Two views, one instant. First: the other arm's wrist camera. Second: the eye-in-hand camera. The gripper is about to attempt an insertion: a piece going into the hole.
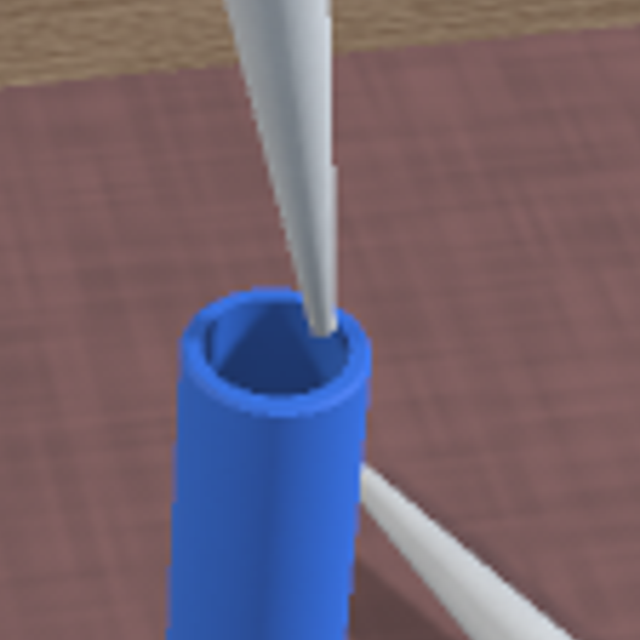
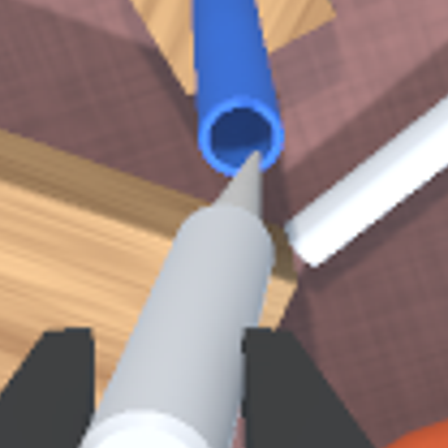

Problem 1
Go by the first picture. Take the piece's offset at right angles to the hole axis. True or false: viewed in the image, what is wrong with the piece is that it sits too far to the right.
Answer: True
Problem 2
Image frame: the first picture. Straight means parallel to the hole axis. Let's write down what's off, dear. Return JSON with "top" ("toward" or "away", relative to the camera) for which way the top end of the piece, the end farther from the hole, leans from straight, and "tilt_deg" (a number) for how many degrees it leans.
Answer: {"top": "toward", "tilt_deg": 7.8}
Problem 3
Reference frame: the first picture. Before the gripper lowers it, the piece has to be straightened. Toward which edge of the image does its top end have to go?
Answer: Right
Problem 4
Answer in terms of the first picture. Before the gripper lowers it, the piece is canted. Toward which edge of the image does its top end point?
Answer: Left
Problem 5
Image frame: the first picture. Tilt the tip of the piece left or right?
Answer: Left
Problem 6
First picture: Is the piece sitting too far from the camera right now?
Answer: Yes
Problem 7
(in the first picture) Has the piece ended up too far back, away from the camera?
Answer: Yes
